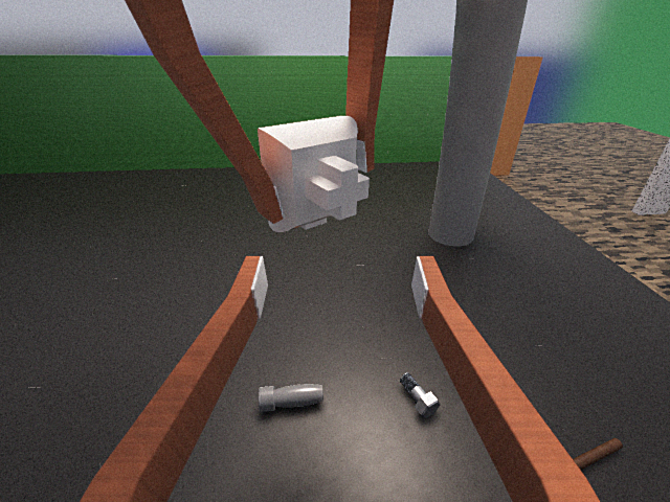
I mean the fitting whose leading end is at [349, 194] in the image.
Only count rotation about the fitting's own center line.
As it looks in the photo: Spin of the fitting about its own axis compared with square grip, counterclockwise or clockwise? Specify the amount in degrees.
12° clockwise
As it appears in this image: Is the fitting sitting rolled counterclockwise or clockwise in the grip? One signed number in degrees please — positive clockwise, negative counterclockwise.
12
